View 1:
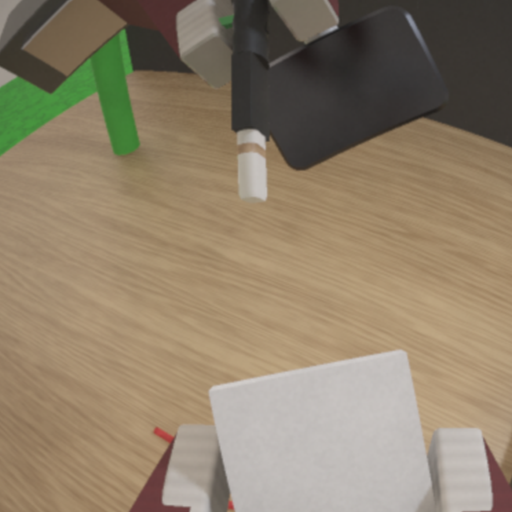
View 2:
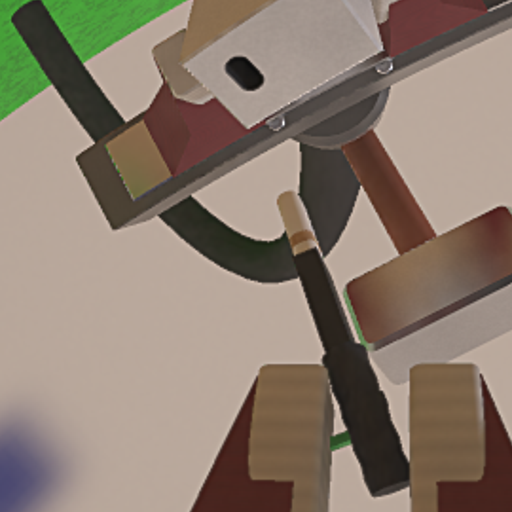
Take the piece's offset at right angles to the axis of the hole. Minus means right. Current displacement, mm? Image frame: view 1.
-3.7 mm

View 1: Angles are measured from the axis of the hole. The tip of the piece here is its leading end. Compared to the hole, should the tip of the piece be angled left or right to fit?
Right.

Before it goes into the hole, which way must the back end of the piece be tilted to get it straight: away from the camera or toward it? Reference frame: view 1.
The back end must be tilted 15° away from the camera.

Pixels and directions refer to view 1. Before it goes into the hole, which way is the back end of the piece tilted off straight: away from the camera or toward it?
The back end is tilted 15° toward the camera.

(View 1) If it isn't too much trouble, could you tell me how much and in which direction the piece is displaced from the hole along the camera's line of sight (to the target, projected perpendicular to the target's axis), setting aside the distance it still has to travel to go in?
6.8 mm toward the camera
